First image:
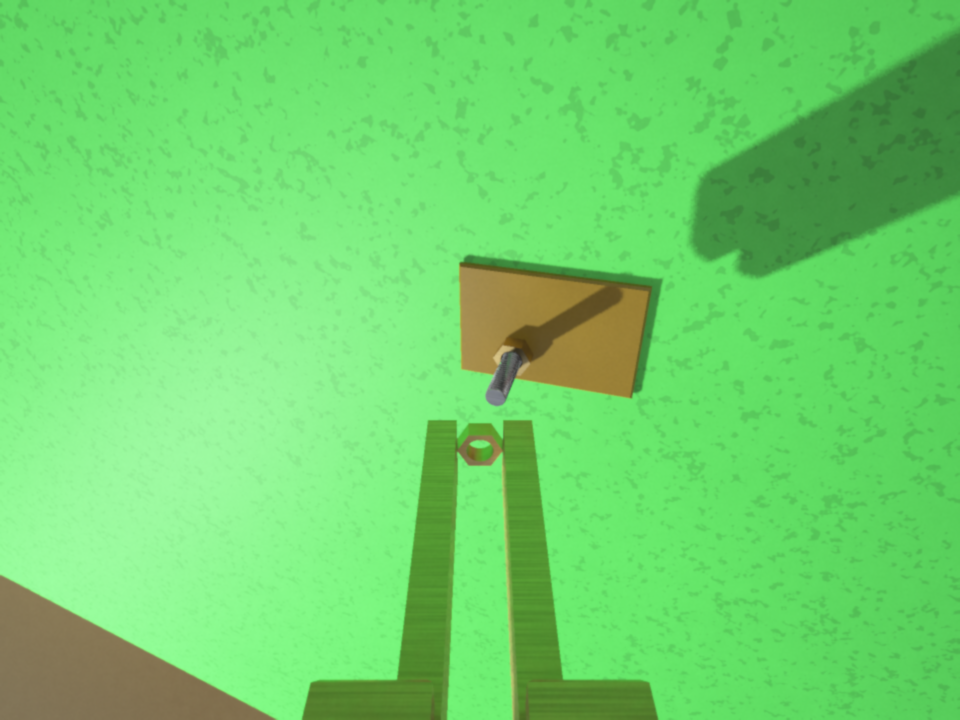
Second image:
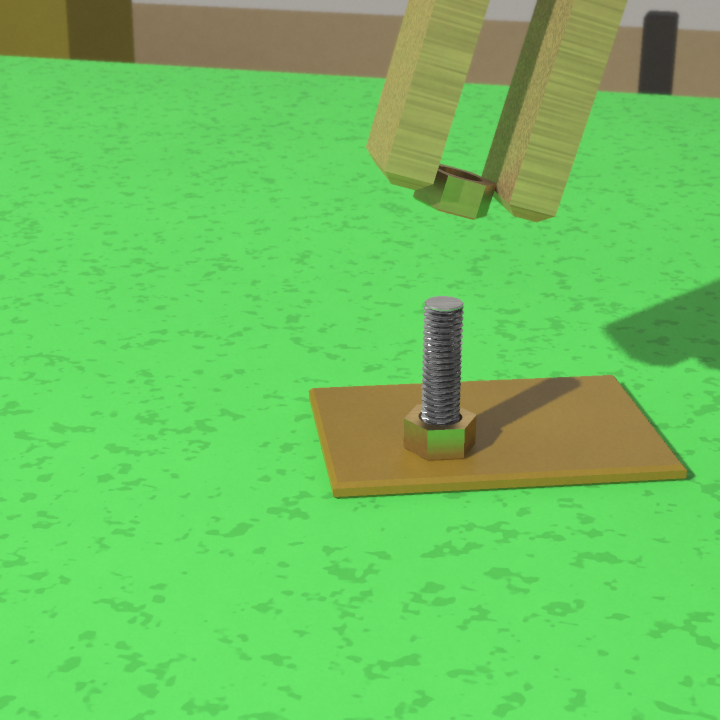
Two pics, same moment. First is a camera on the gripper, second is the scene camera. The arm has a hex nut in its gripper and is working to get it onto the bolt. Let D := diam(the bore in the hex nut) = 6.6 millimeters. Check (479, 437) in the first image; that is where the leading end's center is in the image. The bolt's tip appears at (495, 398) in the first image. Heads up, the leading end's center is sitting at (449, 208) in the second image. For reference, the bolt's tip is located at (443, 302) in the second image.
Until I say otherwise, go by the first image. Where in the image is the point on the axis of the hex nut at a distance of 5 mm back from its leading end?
(479, 450)
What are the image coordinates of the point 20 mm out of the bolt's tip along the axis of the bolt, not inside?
(473, 447)
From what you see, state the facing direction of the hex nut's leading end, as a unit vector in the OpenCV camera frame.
[0.00, -0.52, 0.85]
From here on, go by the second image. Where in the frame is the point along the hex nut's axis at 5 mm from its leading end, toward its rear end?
(459, 174)
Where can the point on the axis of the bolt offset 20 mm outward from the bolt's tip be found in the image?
(448, 168)
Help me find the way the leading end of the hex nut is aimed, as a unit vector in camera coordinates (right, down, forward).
[-0.28, 0.92, 0.27]
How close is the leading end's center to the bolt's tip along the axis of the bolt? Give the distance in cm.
1.46 cm
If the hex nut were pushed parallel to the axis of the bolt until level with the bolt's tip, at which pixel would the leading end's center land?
(446, 305)
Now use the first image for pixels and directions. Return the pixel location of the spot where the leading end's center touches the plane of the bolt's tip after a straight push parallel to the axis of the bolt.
(495, 402)
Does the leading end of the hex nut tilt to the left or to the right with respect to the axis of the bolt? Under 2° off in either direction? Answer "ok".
Left
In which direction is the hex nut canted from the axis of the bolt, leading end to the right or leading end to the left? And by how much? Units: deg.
Left, 15°
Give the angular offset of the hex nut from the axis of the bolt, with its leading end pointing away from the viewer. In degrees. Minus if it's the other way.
8
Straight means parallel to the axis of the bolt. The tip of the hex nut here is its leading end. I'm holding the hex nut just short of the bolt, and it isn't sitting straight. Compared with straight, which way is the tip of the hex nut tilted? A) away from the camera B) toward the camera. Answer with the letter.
A
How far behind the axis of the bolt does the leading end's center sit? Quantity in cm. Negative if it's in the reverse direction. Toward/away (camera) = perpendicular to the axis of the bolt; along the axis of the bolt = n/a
0.14
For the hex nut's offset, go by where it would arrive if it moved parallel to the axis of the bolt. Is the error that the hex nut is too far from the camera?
Yes
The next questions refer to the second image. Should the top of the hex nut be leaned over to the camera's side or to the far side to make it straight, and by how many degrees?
To the camera's side, 6 degrees.
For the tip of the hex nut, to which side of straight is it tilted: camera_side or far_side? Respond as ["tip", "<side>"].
["tip", "camera_side"]
